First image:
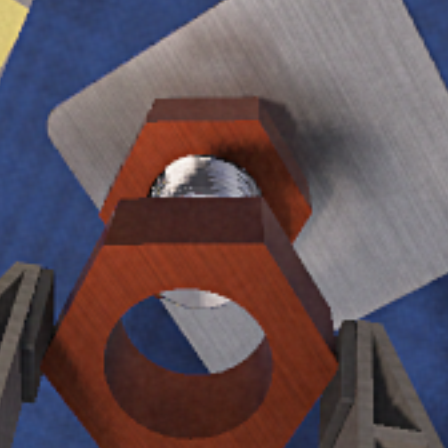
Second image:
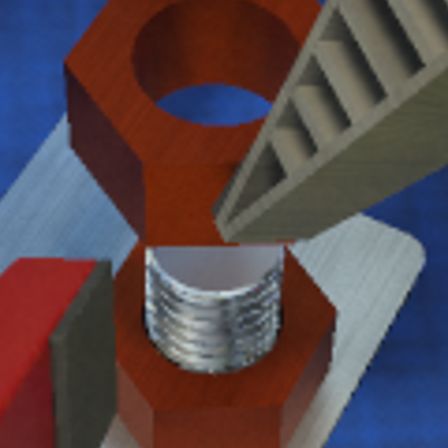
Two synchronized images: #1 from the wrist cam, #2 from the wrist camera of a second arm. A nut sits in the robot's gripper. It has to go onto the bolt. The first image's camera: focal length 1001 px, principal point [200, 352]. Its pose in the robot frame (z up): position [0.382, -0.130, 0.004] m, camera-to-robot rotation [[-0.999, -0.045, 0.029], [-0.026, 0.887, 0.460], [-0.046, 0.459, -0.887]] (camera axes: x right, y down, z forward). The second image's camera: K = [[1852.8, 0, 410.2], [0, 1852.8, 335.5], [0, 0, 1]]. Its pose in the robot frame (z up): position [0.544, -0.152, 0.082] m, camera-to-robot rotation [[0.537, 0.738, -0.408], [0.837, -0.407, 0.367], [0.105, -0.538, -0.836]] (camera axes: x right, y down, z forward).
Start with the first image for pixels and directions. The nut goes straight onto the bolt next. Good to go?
Yes. It's lined up and straight, so guide it straight on.
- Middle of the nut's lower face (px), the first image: [195, 308]
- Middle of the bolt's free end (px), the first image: [199, 255]
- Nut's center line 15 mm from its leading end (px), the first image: [190, 350]
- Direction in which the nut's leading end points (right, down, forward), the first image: [0.05, -0.46, 0.89]
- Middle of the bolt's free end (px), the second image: [215, 238]
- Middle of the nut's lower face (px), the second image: [215, 146]
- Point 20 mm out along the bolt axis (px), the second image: [217, 164]
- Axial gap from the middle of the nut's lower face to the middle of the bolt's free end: 24.4 mm
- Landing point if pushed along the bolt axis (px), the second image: [212, 237]
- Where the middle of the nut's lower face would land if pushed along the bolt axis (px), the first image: [201, 253]
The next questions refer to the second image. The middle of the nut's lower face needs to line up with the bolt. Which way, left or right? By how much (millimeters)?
0.5 mm right
